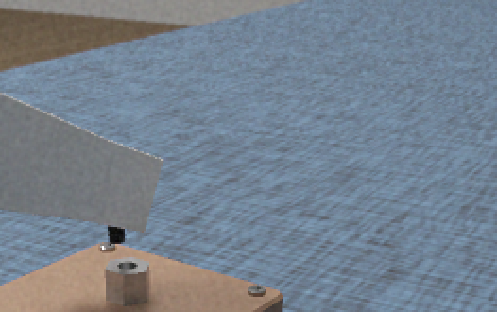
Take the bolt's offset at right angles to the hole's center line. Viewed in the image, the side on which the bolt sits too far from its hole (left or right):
Left
